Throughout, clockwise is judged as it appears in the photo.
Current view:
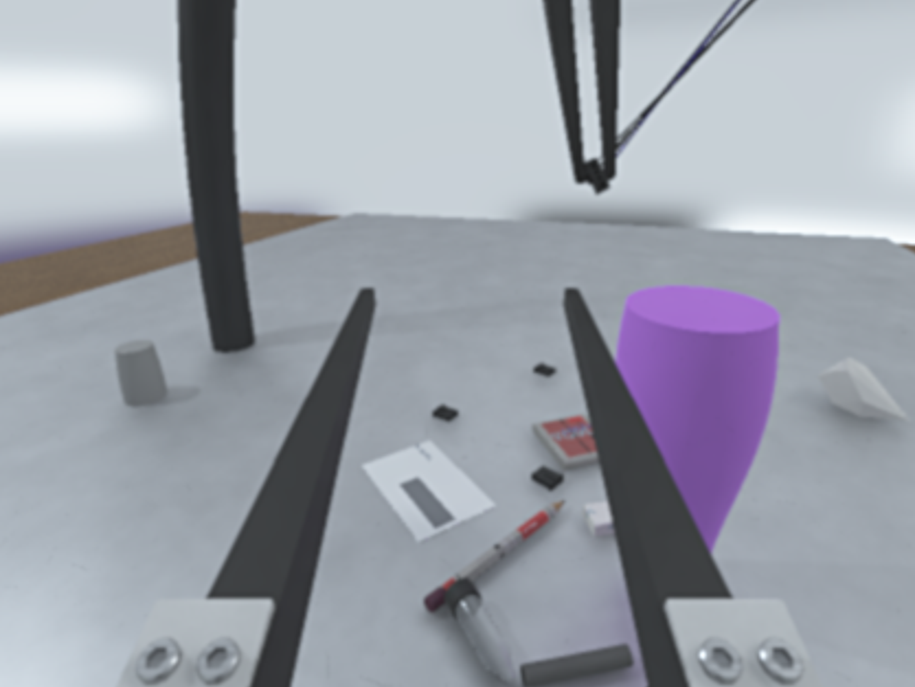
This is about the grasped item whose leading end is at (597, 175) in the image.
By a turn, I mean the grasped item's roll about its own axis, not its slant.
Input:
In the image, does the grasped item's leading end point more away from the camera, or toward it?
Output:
toward
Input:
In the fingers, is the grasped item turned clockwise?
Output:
no
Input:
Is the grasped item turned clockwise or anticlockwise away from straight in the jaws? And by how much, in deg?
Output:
anticlockwise, 21°
